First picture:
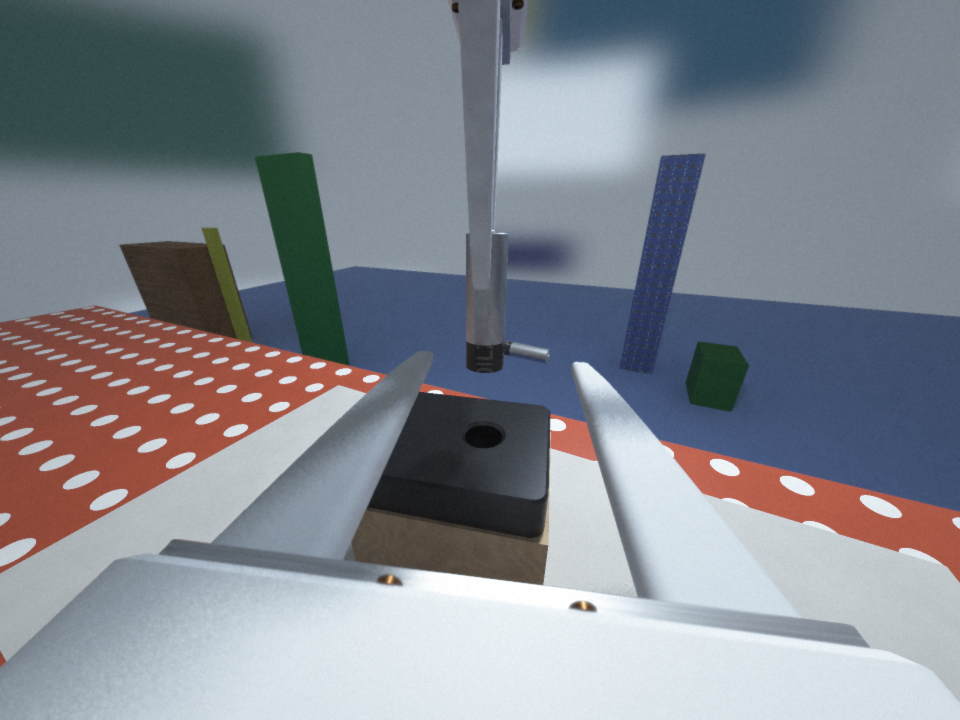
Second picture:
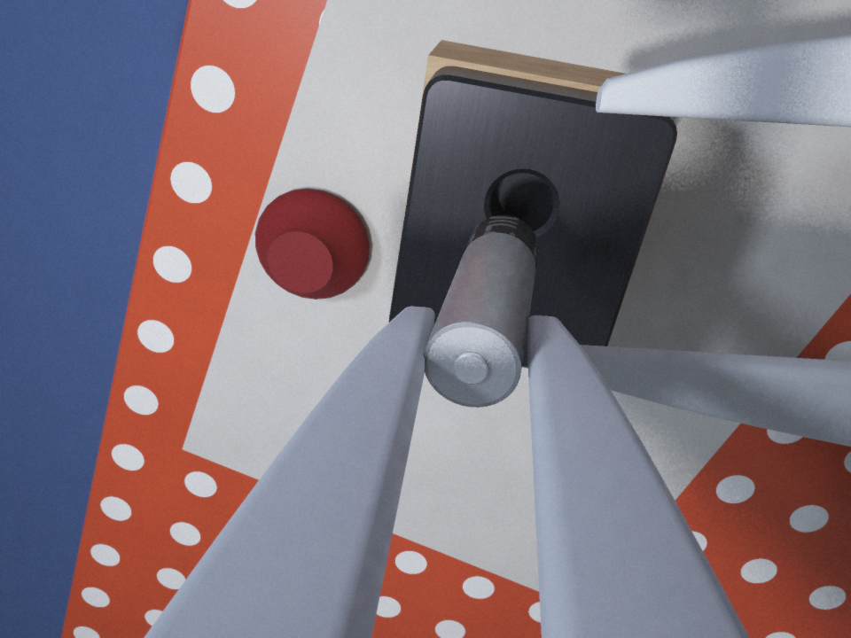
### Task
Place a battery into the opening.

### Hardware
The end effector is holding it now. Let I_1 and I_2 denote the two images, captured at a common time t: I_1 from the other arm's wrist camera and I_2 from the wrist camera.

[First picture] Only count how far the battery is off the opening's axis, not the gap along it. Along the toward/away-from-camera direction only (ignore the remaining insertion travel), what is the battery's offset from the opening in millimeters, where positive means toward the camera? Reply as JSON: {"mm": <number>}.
{"mm": -6.2}

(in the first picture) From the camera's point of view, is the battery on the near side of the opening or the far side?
The far side.

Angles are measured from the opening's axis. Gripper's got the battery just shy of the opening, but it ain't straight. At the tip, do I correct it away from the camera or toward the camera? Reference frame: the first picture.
Away

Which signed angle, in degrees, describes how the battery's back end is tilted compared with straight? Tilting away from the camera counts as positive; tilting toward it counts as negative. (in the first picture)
+5.3°

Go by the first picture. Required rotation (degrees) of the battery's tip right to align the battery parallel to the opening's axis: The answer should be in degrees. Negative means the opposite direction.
0.7

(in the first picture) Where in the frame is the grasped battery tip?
(484, 366)

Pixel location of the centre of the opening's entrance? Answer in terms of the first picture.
(483, 433)

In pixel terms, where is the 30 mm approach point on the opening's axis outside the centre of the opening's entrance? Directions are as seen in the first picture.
(483, 389)

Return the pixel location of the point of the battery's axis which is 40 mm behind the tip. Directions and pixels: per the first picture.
(486, 294)

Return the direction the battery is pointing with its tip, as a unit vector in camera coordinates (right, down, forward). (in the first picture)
[-0.01, 0.94, 0.33]

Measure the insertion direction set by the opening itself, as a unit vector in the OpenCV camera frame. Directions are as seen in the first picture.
[0.01, 0.91, 0.42]

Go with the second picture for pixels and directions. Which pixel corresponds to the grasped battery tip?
(503, 248)

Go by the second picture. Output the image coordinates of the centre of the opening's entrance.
(521, 205)

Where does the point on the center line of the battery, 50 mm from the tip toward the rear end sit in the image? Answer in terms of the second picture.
(482, 323)

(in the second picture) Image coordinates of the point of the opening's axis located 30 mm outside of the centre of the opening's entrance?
(523, 235)

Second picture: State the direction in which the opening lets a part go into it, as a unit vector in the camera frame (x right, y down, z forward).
[0.11, -0.46, 0.88]

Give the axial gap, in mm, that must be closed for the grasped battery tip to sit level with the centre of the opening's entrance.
41.4 mm

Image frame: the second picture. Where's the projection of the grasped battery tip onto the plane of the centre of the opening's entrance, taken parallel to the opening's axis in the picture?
(503, 205)

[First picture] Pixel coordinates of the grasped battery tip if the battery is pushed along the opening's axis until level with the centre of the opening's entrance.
(484, 427)

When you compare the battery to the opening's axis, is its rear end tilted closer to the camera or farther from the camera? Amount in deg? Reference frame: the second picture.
closer, 0.9°

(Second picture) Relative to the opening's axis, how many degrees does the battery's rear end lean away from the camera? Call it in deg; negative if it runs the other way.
-0.9
